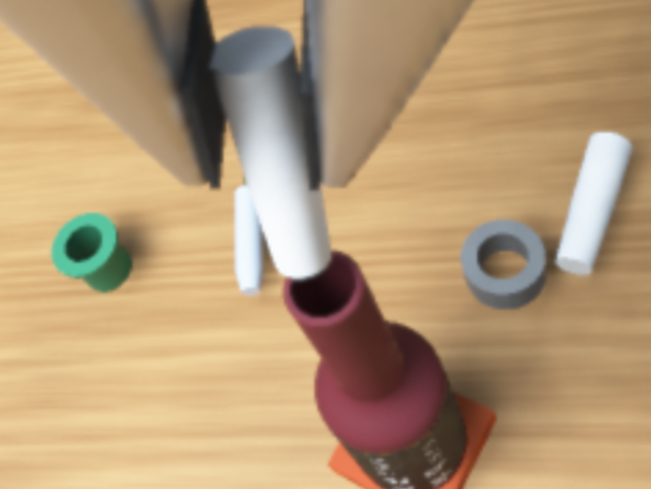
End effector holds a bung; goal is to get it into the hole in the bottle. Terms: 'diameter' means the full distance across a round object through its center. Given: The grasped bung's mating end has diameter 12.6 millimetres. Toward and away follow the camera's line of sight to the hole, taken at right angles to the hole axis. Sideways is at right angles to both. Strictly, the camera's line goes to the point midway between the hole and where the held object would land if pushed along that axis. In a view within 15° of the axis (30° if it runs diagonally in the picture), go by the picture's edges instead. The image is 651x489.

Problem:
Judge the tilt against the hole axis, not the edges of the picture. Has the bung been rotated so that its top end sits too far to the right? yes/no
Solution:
yes

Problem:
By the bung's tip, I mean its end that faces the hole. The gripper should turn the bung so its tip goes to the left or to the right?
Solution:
So the tip goes to the right.

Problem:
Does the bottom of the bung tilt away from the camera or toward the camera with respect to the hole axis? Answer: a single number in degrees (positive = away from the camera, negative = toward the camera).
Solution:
-14

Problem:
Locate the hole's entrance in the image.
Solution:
[322, 286]

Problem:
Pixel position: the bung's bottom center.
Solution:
[303, 256]

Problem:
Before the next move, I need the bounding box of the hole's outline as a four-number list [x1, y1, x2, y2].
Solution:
[290, 255, 355, 317]

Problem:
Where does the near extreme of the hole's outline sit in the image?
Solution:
[337, 312]

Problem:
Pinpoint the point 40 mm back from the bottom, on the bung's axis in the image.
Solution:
[257, 75]

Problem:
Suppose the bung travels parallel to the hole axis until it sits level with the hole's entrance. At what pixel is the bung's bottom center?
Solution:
[319, 284]
